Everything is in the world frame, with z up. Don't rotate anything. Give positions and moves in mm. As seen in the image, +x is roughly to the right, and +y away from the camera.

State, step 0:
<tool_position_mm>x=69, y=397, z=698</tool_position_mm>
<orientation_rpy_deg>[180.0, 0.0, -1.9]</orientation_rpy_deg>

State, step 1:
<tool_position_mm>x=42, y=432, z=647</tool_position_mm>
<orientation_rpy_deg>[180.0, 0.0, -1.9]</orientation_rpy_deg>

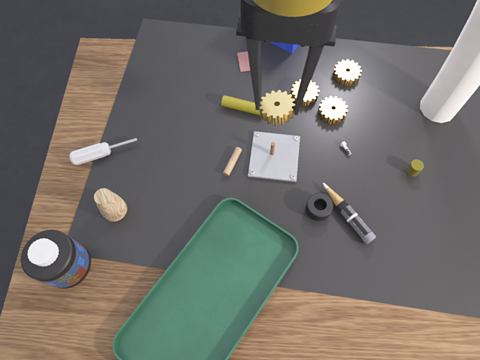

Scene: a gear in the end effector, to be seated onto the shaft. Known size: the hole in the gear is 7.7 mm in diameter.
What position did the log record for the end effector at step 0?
x=69, y=397, z=698

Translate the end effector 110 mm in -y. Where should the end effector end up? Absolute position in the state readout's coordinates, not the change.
x=42, y=322, z=647
